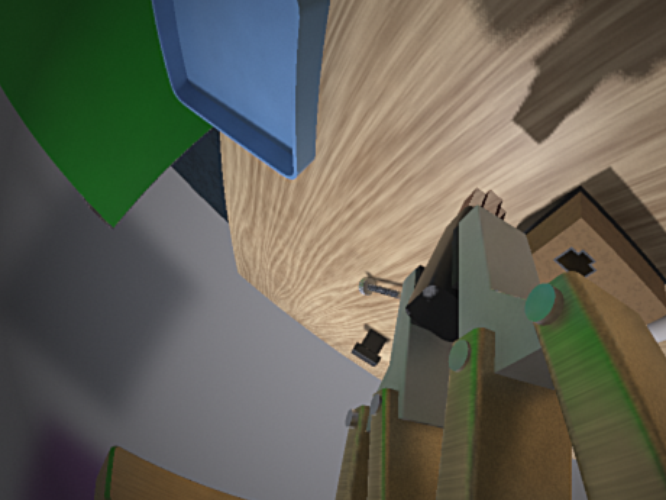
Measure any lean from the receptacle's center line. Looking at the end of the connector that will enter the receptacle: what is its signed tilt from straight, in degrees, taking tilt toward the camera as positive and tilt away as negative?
-3°
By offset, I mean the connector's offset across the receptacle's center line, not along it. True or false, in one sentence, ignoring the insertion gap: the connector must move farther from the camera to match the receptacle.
True, it must move farther from the camera.
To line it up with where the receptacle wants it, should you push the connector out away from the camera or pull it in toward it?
Push out
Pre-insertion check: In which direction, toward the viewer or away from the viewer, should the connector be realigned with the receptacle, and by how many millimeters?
Away from the viewer, 19.2 mm
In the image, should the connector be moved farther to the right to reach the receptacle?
Yes
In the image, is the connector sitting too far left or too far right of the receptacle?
Left
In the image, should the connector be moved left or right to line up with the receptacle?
Right
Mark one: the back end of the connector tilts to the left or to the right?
right
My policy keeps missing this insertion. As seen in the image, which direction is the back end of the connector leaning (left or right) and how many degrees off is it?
Right, 2 degrees
